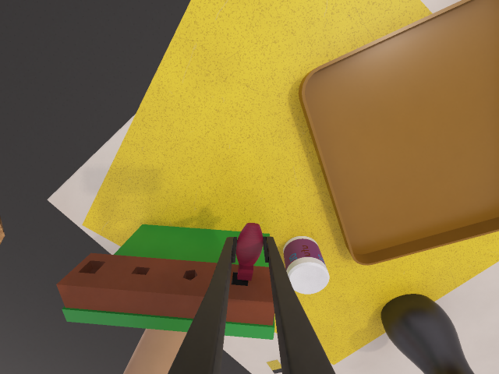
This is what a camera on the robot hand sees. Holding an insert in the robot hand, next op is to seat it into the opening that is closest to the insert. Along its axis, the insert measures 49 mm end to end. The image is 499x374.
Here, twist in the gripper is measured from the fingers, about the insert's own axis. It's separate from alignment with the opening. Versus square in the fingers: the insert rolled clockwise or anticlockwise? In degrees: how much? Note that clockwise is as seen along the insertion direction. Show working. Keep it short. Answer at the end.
Across its tip, its midline runs from (237, 273) to (250, 275)
Square in the fingers, that would run from (237, 273) to (250, 274)
So it's rolled about 1° clockwise
Final answer: clockwise, 1 deg

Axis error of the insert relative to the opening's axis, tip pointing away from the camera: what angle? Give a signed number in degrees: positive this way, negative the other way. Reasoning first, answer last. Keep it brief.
If it were straight, the insert would be seen about 45° from end-on
It's seen about 39° from end-on
Its tail end leans 45 - 39 = 6° nearer to the camera, so its tip points further from the camera
Final answer: 6

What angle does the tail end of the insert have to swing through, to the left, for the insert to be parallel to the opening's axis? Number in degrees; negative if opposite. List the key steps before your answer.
Tip at (244, 274)
30 mm back along its center line: (249, 245)
If it were straight, that would be at (246, 241)
The difference has a component of 3.4 px to the right
At about 1.45 px/mm, that's 3.4 / 1.45 = 2.3 mm
Its tail end leans asin(2.3 / 30) = 4° that way, so its tip points to the left
Final answer: 4

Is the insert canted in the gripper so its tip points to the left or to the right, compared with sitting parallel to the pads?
left
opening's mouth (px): (240, 278)
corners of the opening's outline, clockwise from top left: (233, 272), (248, 273), (247, 285), (231, 284)
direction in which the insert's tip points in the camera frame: [-0.13, 0.86, 0.49]
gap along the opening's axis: 3.3 mm
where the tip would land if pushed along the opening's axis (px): (244, 277)
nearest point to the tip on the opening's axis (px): (240, 275)
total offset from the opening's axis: 3.2 mm
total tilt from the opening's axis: 8 deg
